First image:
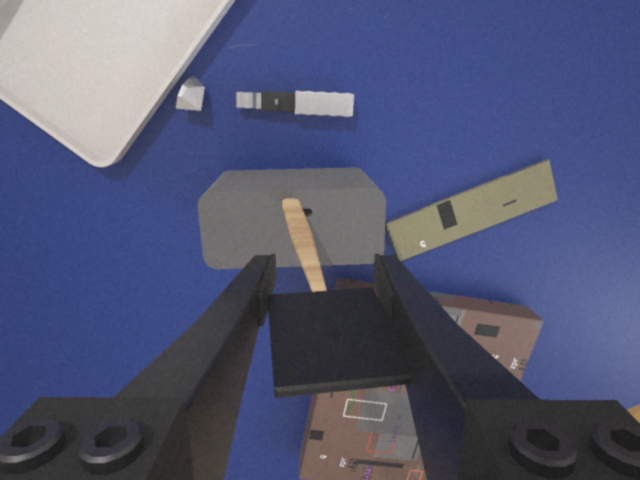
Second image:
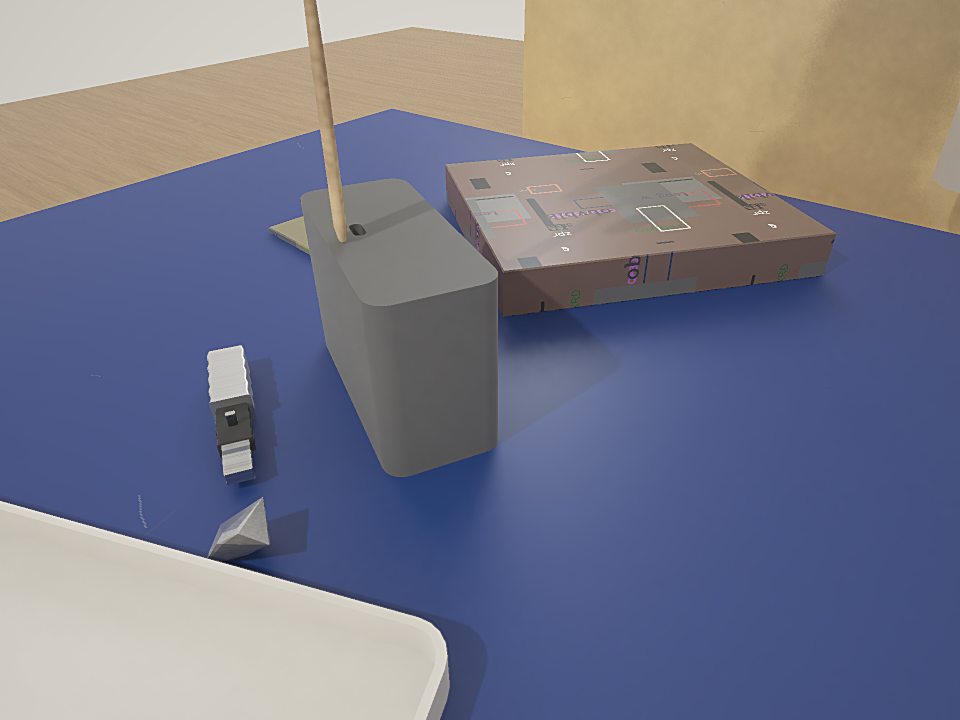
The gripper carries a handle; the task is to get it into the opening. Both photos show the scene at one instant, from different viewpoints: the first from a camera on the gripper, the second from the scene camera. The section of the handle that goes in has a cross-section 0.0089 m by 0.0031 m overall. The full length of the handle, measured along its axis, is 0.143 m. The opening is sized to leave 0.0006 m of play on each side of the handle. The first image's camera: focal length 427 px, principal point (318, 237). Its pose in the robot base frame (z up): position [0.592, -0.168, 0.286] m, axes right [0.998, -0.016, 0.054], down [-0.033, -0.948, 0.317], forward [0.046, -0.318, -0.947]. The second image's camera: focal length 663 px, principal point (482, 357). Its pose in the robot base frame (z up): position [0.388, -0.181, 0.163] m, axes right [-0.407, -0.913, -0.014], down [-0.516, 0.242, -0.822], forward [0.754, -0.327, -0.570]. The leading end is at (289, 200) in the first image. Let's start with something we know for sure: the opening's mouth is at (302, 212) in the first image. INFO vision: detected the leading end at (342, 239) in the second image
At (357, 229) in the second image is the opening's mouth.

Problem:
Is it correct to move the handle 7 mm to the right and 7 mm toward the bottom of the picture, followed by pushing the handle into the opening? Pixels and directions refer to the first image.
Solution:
No. Swing the handle's rear end 5° to the left, pivoting on its leading end. Then make that move, and guide it straight in.

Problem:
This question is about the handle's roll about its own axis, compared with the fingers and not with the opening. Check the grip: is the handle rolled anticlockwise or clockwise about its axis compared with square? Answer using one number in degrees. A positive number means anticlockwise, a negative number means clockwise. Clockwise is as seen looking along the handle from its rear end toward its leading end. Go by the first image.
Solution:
0
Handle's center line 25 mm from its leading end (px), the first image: (294, 214)
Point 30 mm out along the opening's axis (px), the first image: (304, 230)
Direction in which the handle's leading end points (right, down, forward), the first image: [-0.14, -0.34, 0.93]
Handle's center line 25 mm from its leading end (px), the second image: (331, 161)
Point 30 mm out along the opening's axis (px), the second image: (345, 139)
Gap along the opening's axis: 0 mm
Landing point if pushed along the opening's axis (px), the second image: (342, 240)
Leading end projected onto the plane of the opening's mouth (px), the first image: (289, 200)
